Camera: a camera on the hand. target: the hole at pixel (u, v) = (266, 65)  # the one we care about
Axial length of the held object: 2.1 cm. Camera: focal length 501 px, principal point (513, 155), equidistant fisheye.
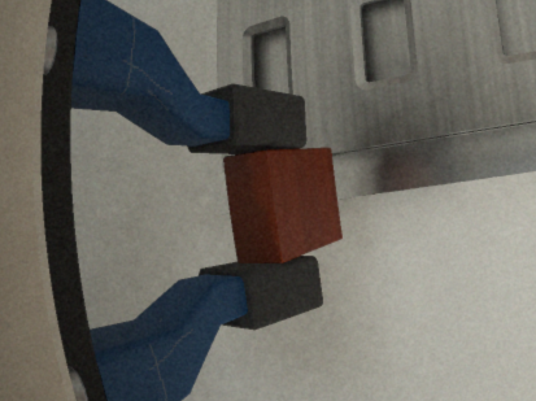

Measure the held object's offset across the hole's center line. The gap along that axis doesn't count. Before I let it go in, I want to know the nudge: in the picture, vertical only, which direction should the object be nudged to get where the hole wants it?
Up

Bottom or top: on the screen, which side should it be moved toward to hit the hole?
top

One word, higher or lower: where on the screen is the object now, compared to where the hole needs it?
lower

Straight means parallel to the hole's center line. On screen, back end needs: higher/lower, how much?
Higher, 5°

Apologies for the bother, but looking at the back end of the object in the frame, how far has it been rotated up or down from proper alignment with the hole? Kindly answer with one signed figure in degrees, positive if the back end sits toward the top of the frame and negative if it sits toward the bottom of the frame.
-5°

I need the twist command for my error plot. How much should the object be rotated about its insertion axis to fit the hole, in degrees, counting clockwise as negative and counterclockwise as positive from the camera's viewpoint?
2°

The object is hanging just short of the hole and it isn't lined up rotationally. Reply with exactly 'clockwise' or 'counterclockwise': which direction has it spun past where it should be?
clockwise

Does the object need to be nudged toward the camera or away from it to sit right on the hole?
Away from it
